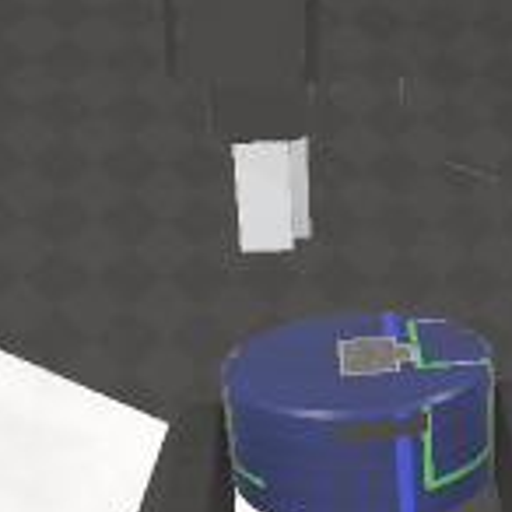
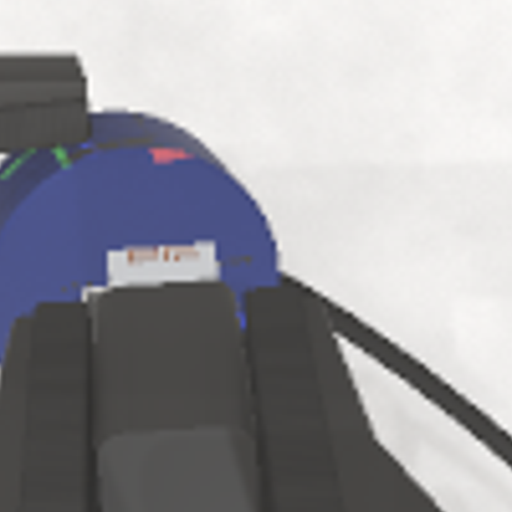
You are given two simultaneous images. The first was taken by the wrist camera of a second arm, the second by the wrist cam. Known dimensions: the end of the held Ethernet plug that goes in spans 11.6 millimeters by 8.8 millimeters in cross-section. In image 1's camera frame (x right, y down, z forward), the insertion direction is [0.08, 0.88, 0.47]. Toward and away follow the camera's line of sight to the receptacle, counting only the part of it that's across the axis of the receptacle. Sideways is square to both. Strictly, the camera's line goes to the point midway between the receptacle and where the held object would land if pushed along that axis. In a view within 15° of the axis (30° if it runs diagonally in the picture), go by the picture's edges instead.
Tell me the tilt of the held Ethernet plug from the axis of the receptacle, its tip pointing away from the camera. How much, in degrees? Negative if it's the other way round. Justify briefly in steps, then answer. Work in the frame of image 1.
If it were straight, the held Ethernet plug would be seen about 75° from end-on
It's seen about 63° from end-on
Its back end leans 75 - 63 = 12° nearer to the camera, so its tip points further from the camera
Final answer: +12
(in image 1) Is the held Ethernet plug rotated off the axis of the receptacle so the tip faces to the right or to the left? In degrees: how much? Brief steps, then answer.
Tip at (268, 231)
10 mm back along its center line: (263, 158)
If it were straight, that would be at (260, 154)
The difference has a component of 3.5 px to the right
At about 7.84 px/mm, that's 3.5 / 7.84 = 0.4 mm
Its back end leans asin(0.4 / 10) = 2° that way, so its tip points to the left
Final answer: 2 degrees left
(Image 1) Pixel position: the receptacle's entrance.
(368, 355)
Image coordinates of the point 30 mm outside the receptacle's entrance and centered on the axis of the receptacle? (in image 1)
(354, 134)
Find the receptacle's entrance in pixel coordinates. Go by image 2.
(135, 311)
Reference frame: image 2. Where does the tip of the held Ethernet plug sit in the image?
(162, 273)
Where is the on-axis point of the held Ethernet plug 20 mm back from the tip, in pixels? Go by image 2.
(169, 356)
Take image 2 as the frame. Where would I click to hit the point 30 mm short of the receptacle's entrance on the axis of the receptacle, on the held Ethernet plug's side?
(195, 414)
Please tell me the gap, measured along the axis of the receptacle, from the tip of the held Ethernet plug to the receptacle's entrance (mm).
18.6
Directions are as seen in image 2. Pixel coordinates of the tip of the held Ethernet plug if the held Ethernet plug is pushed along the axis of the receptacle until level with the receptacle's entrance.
(127, 219)
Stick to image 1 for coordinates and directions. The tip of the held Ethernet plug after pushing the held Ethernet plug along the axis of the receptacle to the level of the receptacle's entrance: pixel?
(281, 362)
